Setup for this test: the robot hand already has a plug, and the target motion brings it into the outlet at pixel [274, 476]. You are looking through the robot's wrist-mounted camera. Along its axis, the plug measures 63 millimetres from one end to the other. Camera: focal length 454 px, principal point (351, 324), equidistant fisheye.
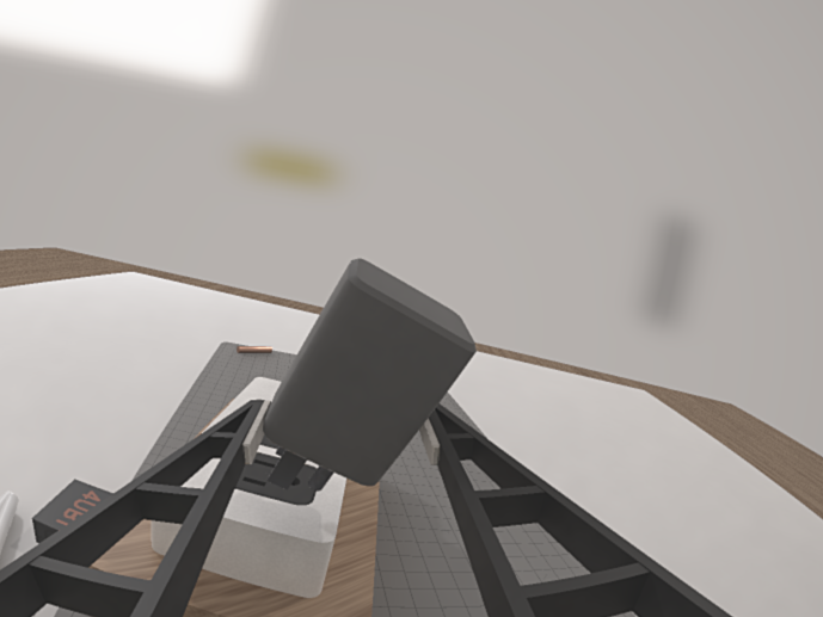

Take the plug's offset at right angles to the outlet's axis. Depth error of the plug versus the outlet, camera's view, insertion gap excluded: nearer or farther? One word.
nearer
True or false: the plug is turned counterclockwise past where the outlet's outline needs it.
True
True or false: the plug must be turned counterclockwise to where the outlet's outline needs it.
False
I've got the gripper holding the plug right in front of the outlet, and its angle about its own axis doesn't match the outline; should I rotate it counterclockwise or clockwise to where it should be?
Rotate it 5.7° clockwise.
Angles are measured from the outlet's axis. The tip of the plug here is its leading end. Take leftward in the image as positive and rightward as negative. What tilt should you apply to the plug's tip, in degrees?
-17.3°
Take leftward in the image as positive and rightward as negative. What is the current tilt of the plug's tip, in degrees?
17.3°
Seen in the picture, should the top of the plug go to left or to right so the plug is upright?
left
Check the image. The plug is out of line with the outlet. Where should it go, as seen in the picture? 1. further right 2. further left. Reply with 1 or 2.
2
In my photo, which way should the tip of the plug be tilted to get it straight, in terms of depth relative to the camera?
Toward the camera
